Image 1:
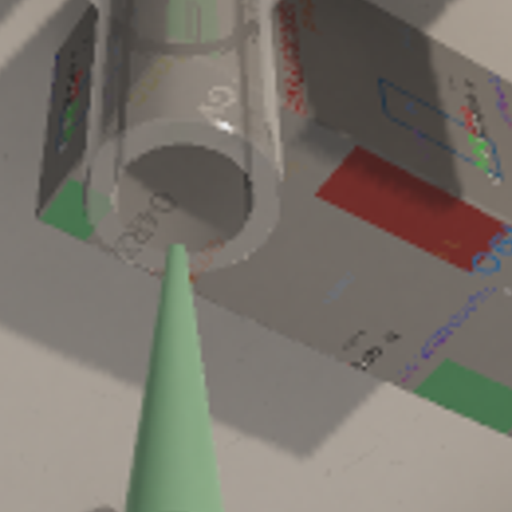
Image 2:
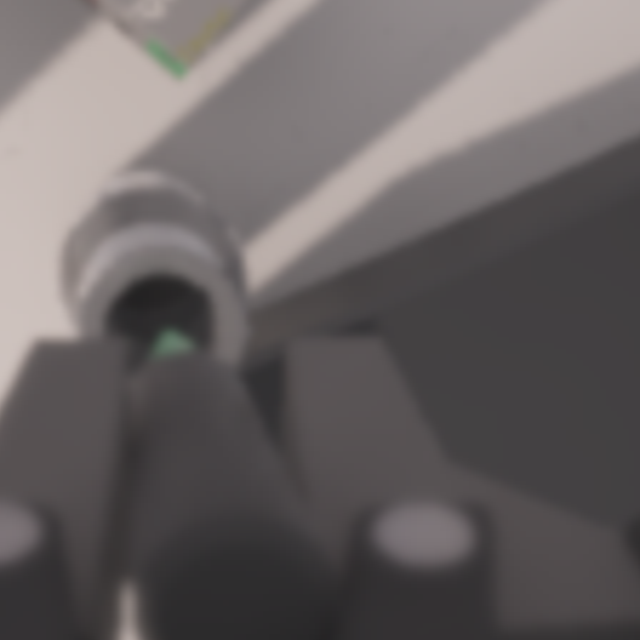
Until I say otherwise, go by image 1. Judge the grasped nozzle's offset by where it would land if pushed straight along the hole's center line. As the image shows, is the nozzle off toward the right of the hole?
No

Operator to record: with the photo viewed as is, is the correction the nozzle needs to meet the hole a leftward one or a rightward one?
Rightward
